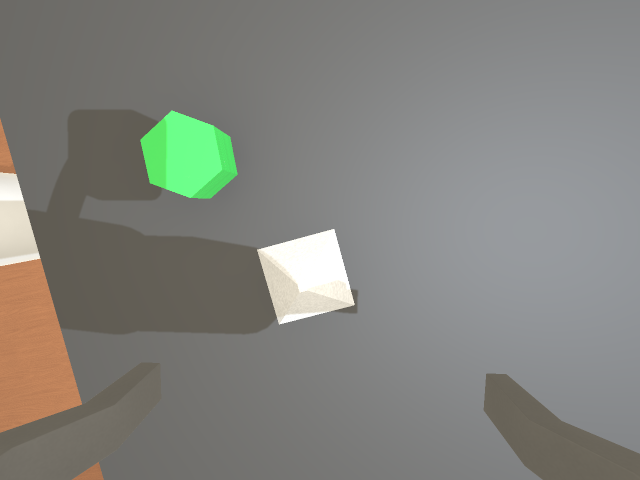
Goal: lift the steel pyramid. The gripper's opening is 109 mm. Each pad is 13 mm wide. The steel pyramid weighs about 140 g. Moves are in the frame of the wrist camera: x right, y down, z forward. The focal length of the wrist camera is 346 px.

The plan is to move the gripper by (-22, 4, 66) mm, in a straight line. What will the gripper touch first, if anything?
Nothing

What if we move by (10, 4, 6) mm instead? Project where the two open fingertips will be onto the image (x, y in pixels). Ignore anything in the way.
(197, 385) and (505, 395)

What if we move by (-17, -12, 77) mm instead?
(194, 304) and (388, 309)
